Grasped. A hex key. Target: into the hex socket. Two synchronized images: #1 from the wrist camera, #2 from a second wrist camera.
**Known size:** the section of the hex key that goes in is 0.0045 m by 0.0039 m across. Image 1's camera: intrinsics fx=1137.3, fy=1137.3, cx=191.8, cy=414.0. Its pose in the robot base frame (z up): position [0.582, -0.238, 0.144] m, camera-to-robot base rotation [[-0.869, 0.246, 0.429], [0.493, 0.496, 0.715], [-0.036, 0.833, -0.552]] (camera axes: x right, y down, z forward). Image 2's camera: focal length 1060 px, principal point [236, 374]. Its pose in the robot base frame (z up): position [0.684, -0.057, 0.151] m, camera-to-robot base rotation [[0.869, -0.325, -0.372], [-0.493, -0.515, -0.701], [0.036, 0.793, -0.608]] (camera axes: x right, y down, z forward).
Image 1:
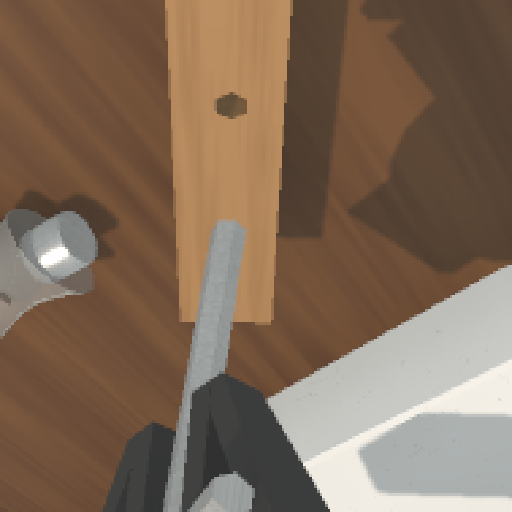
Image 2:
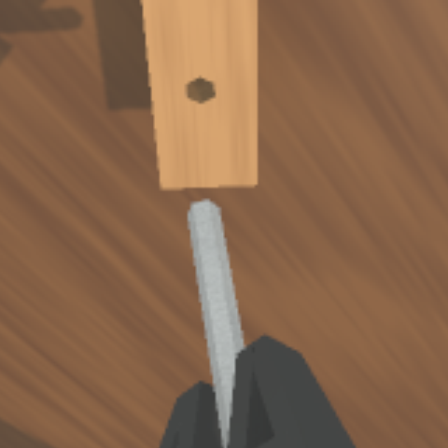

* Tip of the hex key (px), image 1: [228, 229]
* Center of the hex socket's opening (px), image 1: [231, 106]
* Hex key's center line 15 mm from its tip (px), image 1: [213, 321]
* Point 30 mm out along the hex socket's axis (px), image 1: [227, 271]
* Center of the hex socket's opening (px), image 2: [200, 90]
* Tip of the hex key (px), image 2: [203, 210]
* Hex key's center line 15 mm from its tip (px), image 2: [216, 292]
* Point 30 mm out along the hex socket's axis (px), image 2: [204, 233]
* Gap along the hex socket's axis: 24.2 mm
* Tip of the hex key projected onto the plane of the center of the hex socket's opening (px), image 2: [200, 97]
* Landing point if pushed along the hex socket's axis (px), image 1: [232, 99]
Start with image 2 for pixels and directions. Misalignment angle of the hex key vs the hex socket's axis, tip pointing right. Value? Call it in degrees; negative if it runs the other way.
-6
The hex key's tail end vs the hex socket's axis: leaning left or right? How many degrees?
6° right
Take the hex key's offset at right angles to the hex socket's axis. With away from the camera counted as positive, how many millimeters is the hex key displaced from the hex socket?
1.2 mm
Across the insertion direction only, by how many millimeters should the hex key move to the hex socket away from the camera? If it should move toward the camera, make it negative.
-1.2 mm
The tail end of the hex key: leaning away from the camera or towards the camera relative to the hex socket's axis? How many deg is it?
1° away
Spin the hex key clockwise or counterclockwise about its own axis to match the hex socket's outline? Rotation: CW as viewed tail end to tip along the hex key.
Counterclockwise
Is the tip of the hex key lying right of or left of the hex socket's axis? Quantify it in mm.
0.1 mm left
